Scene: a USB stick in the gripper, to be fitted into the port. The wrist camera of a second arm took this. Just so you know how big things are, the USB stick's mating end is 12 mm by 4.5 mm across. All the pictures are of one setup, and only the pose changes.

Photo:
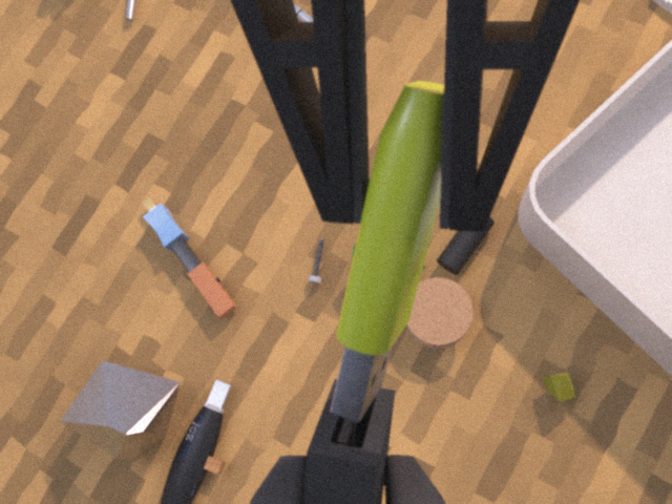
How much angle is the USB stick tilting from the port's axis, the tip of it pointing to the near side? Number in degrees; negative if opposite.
+5

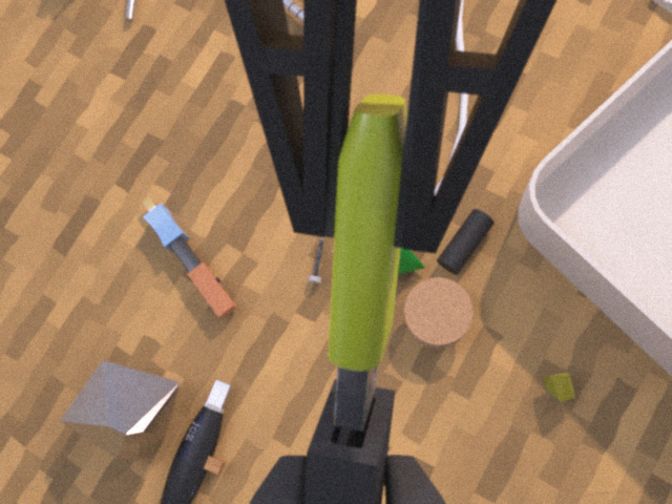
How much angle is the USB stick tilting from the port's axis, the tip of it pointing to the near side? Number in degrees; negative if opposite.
0

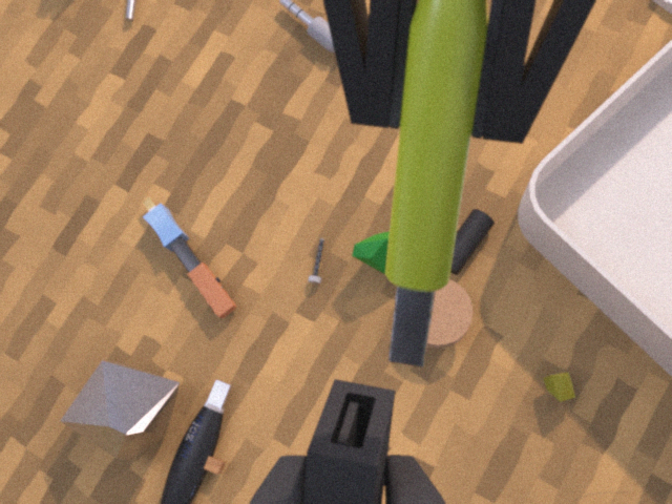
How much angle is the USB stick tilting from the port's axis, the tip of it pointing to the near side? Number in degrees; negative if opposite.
0

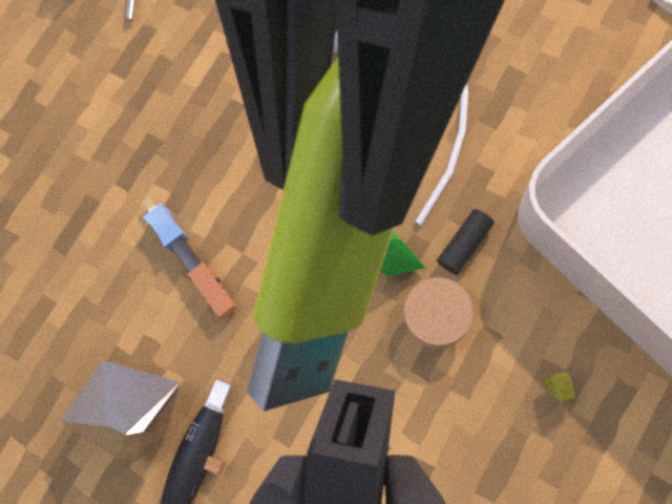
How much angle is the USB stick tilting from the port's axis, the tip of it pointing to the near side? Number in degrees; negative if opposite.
+2

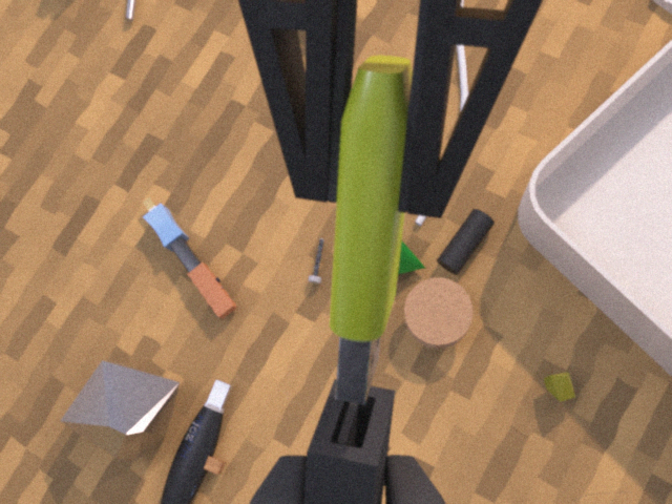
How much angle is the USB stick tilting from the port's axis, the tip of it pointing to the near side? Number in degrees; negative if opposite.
0

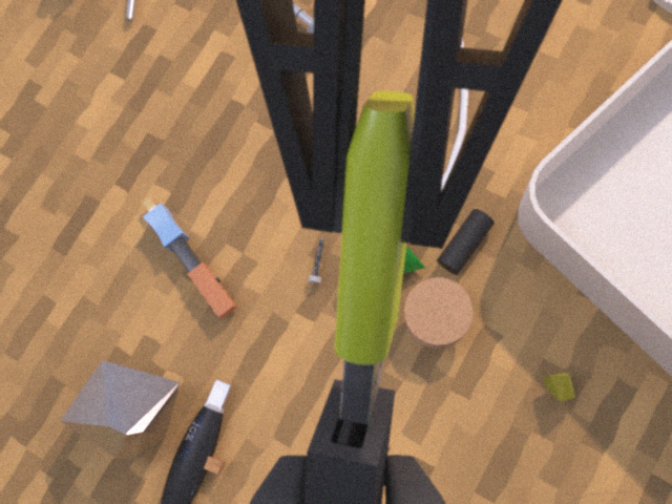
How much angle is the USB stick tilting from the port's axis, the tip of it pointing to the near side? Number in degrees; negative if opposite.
0

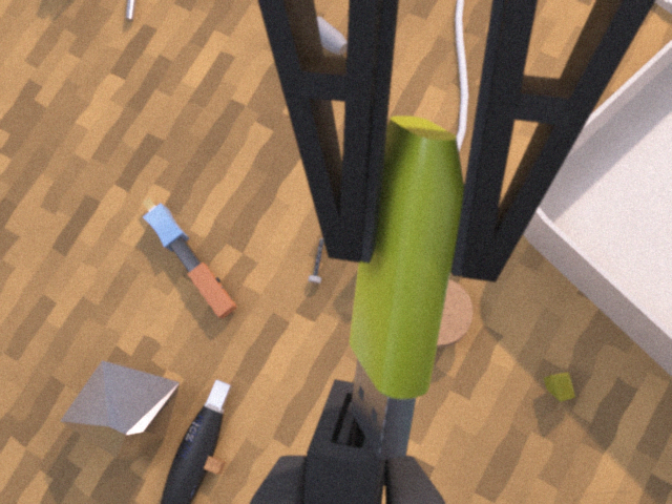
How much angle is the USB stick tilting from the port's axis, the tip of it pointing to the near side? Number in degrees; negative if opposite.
+2
